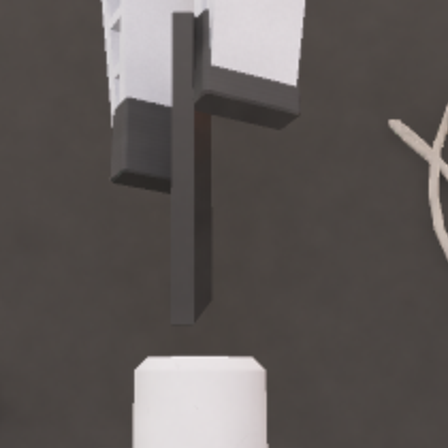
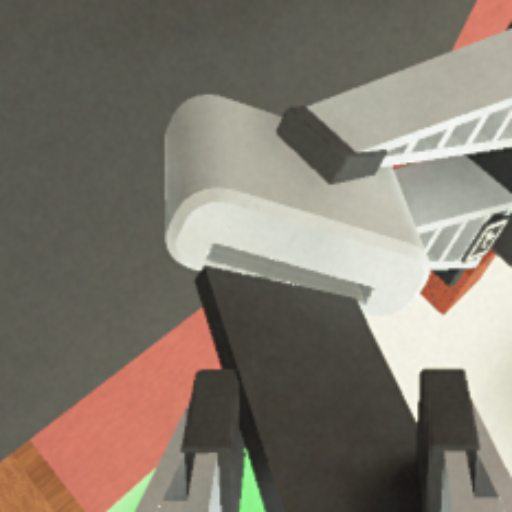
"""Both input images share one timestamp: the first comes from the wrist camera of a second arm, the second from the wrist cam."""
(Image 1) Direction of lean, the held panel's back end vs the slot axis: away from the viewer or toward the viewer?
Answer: toward

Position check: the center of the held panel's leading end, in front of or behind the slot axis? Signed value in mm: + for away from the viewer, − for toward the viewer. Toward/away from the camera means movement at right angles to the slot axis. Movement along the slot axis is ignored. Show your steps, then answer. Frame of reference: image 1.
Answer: Image 1: leading end at [193, 311], slot at [178, 361]
Image 2: leading end at [278, 288], slot at [292, 274]
Let g be the gap along the axis, d the offset away from image 1's camera, and s the offset to the right in image 1
s ≈ 2.9 mm
In image 1 it looks 9.3 mm out along the axis: 1.0 g - 0.02 d = 9.3
In image 2 it looks -3.2 mm across the axis (right is positive): -0.84 d + 0.55 s = -3.2
Solving: g = 9.4 mm, d = 5.7 mm
Answer: +5.7

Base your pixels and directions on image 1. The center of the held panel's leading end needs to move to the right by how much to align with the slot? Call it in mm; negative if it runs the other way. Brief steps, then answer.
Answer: Leading end at [193, 311], slot at [178, 361]
Gap along the axis ≈ 9.5 mm
Pushed straight in, it lands at [193, 361]
Its miss has a component of 15.0 px to the right
Scale that way ≈ 5.26 px/mm
Offset = 15.0 / 5.26 = 2.9 mm
Answer: -2.9

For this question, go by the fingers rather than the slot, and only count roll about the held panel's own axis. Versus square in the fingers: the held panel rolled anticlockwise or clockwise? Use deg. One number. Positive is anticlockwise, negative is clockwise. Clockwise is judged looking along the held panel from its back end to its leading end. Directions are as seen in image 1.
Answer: -34
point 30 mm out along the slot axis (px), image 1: [179, 203]
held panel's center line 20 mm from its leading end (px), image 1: [193, 209]
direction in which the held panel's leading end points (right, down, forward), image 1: [0.00, 1.00, -0.09]
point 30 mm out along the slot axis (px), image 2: [312, 382]
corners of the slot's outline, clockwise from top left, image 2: [214, 243], [374, 288], [364, 304], [205, 260]
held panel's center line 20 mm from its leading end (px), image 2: [310, 366]
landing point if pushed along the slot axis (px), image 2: [273, 258]
